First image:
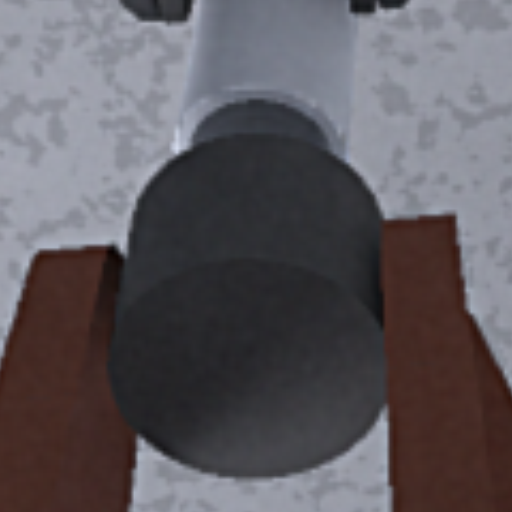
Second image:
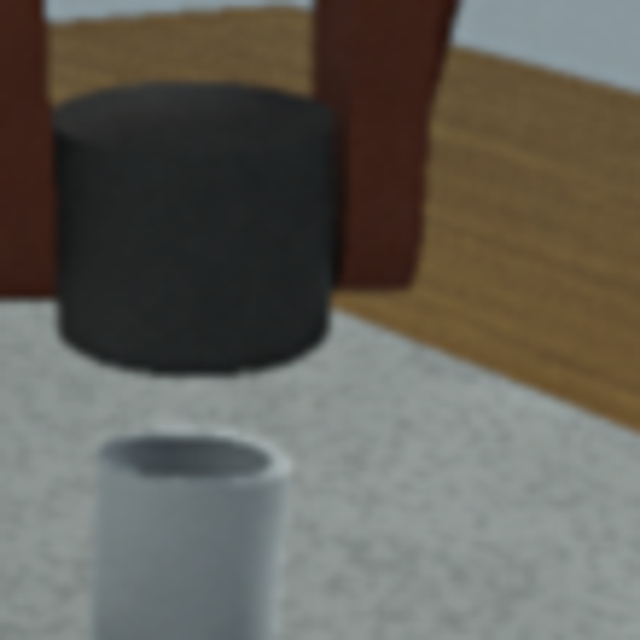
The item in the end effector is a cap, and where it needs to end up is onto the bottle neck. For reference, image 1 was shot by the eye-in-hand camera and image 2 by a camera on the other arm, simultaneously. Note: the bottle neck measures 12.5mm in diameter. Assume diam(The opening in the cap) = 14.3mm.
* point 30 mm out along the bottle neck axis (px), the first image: (218, 496)
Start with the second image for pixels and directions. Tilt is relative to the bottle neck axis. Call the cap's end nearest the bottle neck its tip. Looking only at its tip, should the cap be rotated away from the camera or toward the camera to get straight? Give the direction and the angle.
Toward the camera, 8°
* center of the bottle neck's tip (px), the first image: (261, 156)
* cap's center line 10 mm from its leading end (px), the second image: (192, 176)
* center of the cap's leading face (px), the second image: (192, 328)
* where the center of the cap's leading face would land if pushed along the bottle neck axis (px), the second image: (185, 453)
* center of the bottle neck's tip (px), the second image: (194, 454)
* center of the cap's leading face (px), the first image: (258, 239)
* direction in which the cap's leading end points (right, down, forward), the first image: [-0.02, -0.57, 0.82]
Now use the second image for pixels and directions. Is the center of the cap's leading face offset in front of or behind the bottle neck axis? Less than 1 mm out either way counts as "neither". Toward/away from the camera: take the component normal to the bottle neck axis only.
neither
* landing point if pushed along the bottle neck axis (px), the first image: (268, 159)
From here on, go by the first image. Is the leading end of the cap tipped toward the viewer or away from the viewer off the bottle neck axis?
away
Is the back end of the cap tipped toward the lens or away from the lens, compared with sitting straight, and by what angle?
Toward the lens, 8°
